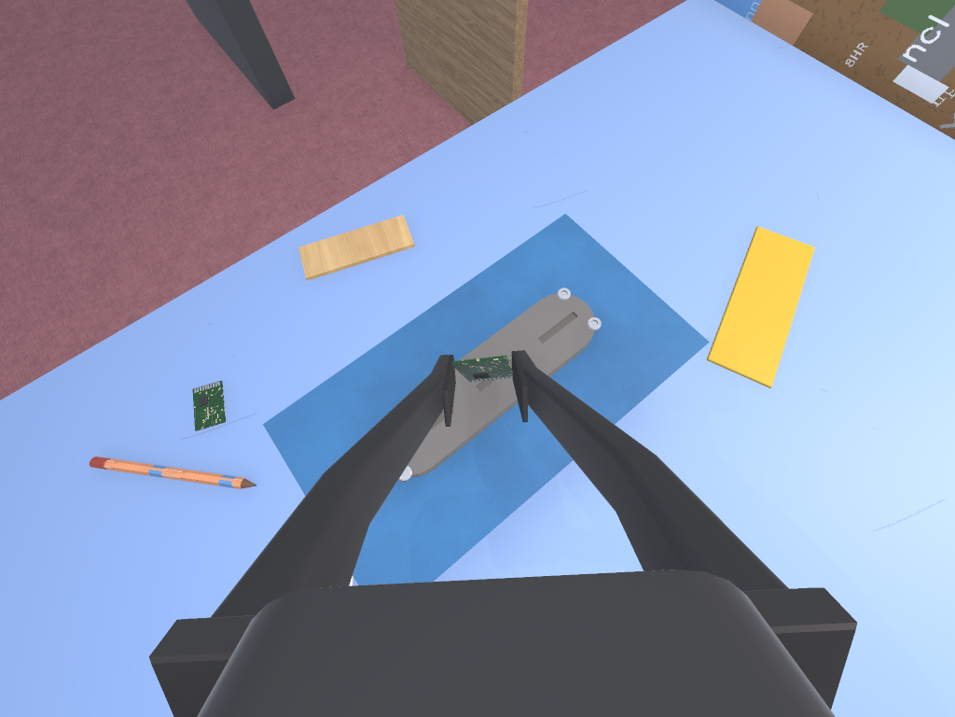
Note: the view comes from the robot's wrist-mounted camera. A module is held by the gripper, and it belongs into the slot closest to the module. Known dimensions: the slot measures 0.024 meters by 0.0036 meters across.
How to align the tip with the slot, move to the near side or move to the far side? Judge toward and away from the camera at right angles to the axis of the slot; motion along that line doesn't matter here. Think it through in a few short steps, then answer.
Tip at (492, 378), slot at (497, 374)
Gap along the axis ≈ 4.6 mm
Pushed straight in, it lands at (492, 381)
Its miss has a component of 7.3 px to the near side
Scale that way ≈ 1.96 px/mm
Offset = 7.3 / 1.96 = 3.7 mm
Answer: far side
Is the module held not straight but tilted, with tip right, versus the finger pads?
yes
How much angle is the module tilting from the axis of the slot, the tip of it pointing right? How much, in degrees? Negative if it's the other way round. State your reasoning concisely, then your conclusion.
Tip at (492, 378)
30 mm back along its center line: (480, 362)
If it were straight, that would be at (492, 354)
The difference has a component of 11.7 px left
At about 2.48 px/mm, that's 11.7 / 2.48 = 4.7 mm
Its top leans asin(4.7 / 30) = 9° that way, so its tip points right
Answer: 9
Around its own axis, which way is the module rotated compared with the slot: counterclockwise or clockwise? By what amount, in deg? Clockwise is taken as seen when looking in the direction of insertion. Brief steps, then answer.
Across its tip, its midline runs from (469, 380) to (515, 375)
Matched to the slot, that would run from (474, 393) to (510, 363)
So it's rolled about 36° clockwise
Answer: 36 degrees clockwise
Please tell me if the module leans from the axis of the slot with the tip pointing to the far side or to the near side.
far side
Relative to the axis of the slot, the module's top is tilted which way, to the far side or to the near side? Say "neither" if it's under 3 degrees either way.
near side
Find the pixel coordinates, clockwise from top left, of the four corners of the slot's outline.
(475, 386), (513, 356), (518, 362), (480, 391)
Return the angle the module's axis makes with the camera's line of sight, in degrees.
15
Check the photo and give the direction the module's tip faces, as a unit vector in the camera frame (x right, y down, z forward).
[0.19, 0.25, 0.95]
